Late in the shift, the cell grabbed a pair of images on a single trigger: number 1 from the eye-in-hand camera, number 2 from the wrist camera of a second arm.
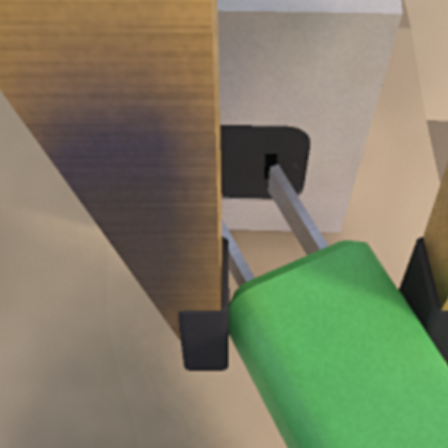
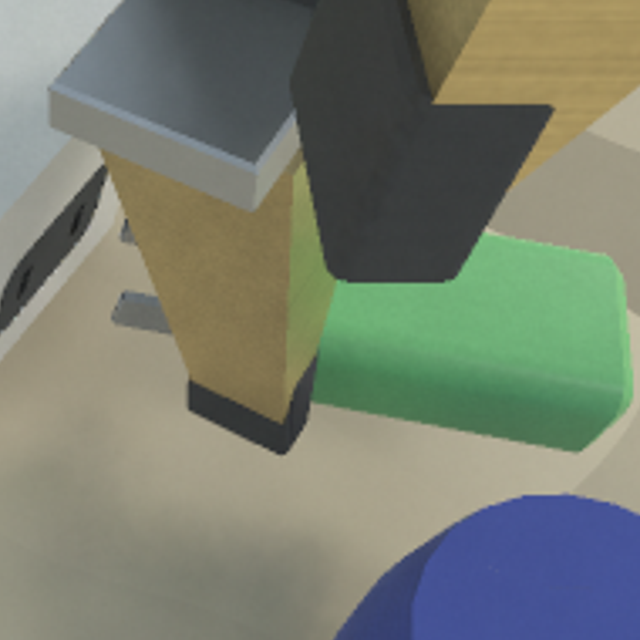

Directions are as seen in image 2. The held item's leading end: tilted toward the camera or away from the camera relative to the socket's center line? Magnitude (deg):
toward, 17 degrees

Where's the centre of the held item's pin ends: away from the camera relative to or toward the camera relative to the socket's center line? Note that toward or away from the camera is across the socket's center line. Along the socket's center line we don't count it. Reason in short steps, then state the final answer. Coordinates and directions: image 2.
Image 2: leading end at (120, 265), socket at (50, 251)
Image 1: leading end at (238, 190), socket at (236, 165)
Let g be the gap along the axis, d the offset away from image 2's camera, and s the offset downward in image 2
s ≈ -3.5 mm
In image 2 it looks 8.4 mm out along the axis: 0.98 g + 0.19 d = 8.4
In image 1 it looks 0.5 mm across the axis (right is positive): 0.55 d - 0.83 s = 0.5
Solving: g = 9.4 mm, d = -4.4 mm
Answer: toward

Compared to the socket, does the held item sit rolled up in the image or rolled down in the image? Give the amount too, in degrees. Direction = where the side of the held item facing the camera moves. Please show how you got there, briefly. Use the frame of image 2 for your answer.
Across its leading end, its midline runs from (115, 311) to (124, 220)
Matched to the socket, that would run from (115, 311) to (124, 219)
So it's rolled about 1° up in the image
Answer: up, 1 degree

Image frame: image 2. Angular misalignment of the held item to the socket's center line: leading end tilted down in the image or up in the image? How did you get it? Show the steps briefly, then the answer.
Leading end at (120, 265)
50 mm back along its center line: (504, 337)
If it were straight, that would be at (467, 491)
The difference has a component of 154.6 px up in the image
At about 8.03 px/mm, that's 154.6 / 8.03 = 19.3 mm
Its tail end leans asin(19.3 / 50) = 23° that way, so its leading end points down in the image
Answer: down

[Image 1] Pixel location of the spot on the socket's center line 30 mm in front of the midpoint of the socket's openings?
(229, 315)

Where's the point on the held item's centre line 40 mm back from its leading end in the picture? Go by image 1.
(359, 399)

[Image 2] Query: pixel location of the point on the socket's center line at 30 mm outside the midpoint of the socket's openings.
(243, 378)

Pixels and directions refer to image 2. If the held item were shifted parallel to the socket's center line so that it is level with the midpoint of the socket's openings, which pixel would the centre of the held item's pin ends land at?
(60, 226)

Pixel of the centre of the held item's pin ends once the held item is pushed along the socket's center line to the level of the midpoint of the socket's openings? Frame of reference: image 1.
(240, 145)

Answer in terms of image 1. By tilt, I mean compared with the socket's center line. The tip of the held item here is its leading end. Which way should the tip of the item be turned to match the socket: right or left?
Right

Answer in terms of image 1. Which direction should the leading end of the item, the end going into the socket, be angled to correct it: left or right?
right

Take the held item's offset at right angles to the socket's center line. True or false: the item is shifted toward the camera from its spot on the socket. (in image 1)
True

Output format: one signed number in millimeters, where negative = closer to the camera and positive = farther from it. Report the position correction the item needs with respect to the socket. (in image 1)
5.5
